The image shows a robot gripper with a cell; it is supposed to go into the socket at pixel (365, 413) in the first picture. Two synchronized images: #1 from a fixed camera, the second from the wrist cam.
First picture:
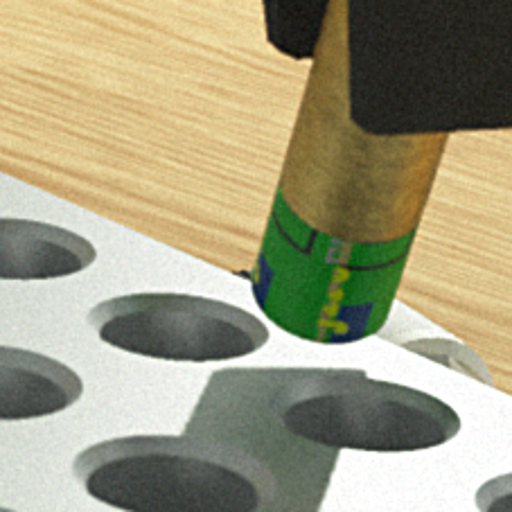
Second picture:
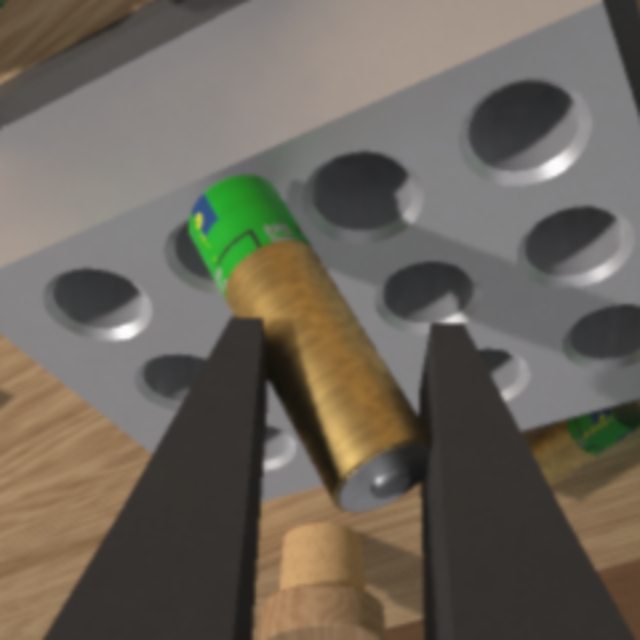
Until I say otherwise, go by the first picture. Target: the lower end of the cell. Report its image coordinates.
(319, 295)

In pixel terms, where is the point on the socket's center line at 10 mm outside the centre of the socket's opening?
(377, 315)

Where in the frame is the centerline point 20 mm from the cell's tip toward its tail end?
(364, 150)

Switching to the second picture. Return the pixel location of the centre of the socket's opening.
(362, 199)

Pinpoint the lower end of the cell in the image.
(233, 212)

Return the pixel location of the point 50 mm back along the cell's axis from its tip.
(387, 479)

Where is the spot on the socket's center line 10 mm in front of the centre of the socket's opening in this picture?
(364, 246)

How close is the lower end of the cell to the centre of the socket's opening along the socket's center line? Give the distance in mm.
4.2 mm

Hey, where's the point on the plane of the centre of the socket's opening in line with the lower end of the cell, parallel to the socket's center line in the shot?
(235, 193)

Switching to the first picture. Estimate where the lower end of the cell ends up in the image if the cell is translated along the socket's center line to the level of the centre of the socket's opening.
(315, 335)

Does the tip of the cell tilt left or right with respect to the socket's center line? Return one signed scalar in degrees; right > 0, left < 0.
-8

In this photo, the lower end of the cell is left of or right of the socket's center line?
Left

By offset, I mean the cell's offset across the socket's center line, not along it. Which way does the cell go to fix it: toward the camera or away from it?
Toward the camera, 18.4 mm.

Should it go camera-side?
Yes.

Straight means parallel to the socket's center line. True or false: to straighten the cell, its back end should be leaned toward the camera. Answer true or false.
false

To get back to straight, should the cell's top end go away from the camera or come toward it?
Away

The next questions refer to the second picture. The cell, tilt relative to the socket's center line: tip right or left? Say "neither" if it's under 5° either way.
Left

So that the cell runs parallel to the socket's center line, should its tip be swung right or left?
Right
